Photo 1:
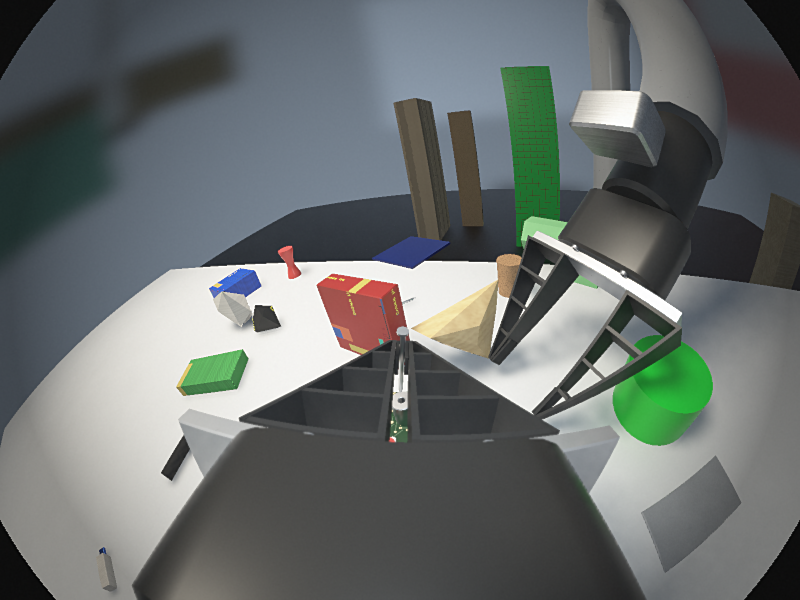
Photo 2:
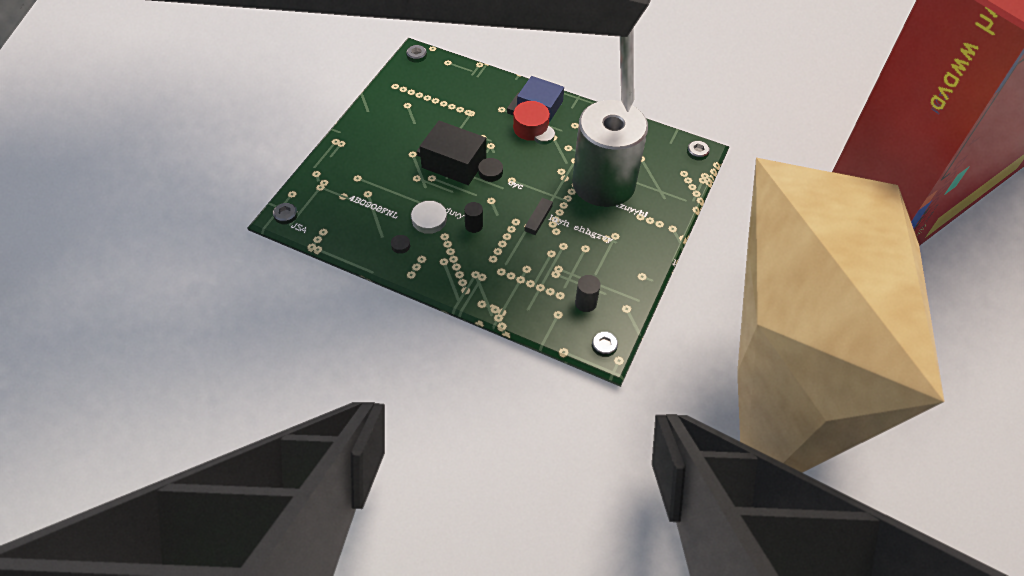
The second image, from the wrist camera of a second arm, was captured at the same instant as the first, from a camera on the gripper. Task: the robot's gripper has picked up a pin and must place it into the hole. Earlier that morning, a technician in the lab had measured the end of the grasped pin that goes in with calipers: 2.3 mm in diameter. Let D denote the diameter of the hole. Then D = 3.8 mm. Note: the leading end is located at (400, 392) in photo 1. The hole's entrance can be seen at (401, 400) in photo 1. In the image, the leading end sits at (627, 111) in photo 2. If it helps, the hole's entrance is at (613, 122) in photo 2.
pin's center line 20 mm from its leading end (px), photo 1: (401, 369)
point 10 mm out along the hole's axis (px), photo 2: (620, 81)
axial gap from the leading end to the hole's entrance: 3.7 mm
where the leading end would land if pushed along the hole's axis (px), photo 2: (625, 126)
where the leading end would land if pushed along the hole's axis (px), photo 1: (401, 396)
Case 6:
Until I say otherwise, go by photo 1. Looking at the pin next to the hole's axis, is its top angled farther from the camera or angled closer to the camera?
closer
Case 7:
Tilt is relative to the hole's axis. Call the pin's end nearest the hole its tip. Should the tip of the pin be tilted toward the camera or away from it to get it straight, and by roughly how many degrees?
Toward the camera, 7.8°
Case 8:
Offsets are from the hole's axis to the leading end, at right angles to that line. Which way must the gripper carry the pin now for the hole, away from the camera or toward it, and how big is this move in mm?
Toward the camera, 2.2 mm.
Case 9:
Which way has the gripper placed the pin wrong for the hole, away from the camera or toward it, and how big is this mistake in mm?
Away from the camera, 2.2 mm.
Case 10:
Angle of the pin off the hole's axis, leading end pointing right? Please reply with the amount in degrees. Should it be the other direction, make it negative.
-10.2
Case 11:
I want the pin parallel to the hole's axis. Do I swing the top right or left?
left
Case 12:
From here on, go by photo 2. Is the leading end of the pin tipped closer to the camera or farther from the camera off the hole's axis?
farther
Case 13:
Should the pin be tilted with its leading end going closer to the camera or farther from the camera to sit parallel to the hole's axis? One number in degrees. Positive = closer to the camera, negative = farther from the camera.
+10.9
